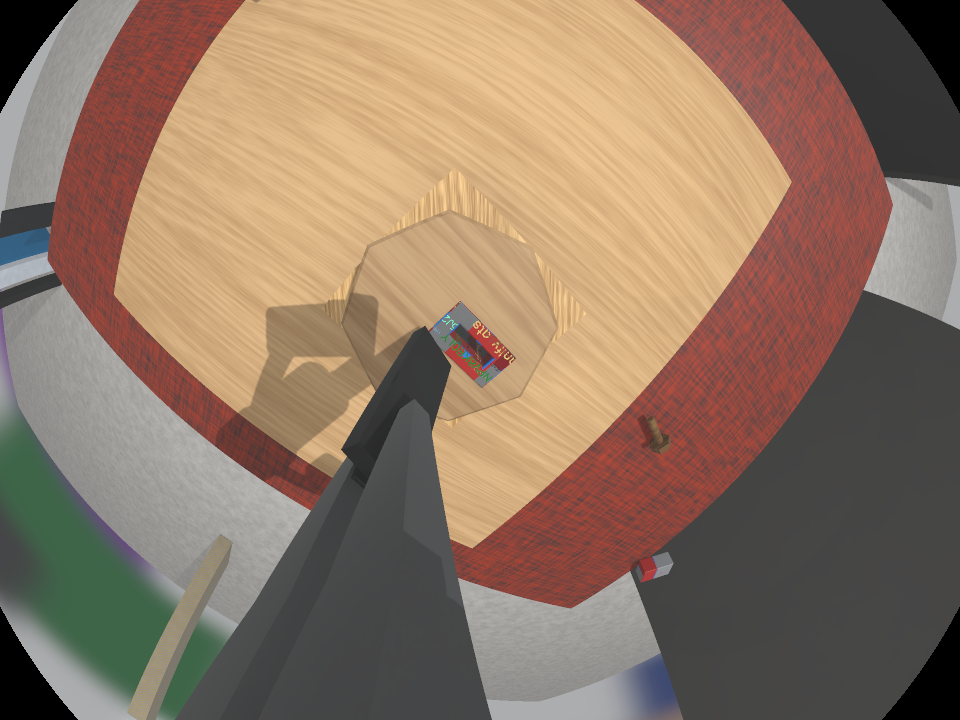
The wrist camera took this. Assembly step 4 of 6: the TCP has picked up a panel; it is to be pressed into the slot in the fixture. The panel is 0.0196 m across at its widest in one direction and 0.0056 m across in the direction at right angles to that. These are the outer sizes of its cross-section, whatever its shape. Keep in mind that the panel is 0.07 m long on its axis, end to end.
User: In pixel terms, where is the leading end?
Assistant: [432, 349]

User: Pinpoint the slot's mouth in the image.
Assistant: [471, 346]

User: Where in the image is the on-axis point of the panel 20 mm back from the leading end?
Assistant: [422, 372]

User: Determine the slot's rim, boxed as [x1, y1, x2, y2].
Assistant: [449, 324, 493, 368]

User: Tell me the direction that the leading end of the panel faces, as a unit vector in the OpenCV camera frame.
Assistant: [0.06, -0.44, 0.90]

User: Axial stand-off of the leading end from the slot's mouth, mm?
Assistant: 6 mm

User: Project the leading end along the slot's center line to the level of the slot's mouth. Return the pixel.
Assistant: [434, 344]

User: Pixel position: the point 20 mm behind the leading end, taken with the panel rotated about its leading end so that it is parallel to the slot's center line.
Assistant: [426, 368]

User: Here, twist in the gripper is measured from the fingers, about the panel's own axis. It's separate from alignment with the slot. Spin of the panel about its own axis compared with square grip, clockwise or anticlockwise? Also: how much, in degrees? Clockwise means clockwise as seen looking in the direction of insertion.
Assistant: 7° clockwise

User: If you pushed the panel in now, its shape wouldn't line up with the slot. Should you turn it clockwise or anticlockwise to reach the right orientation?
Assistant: Turn it anticlockwise.

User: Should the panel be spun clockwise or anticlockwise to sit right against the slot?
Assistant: anticlockwise

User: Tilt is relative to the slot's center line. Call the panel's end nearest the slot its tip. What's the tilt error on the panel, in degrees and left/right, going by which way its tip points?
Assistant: 4° right

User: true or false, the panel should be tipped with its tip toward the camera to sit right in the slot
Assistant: false

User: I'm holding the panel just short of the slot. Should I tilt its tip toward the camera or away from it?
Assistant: Away from the camera.

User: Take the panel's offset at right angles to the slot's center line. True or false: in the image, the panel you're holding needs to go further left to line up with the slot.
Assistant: False

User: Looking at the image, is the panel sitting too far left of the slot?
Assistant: Yes
